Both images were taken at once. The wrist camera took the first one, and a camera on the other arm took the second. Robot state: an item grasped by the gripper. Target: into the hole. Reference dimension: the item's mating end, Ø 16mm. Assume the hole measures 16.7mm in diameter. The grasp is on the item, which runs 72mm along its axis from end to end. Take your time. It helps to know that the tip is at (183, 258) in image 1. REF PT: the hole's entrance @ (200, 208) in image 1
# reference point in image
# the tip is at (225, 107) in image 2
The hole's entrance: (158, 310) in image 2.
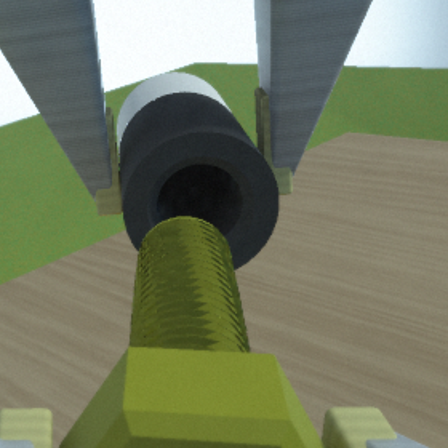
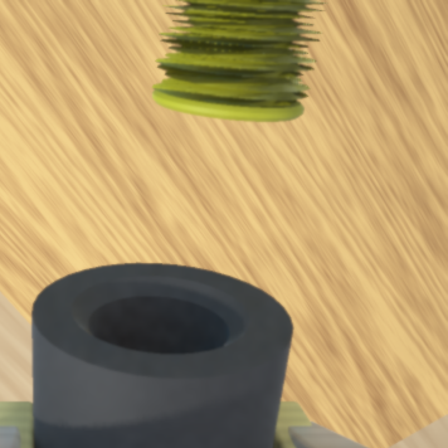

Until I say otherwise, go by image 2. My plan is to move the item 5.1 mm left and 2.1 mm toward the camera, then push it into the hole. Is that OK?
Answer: No. Tilt the item's rear end 4 degrees left, pivoting on its tip. Then make that move, and guide it straight in.
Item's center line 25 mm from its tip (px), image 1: (186, 322)
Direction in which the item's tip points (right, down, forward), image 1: [0.15, -0.38, 0.91]
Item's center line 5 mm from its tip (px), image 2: (234, 56)
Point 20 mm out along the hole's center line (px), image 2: (172, 139)
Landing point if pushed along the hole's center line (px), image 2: (203, 307)
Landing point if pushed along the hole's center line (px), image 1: (172, 215)
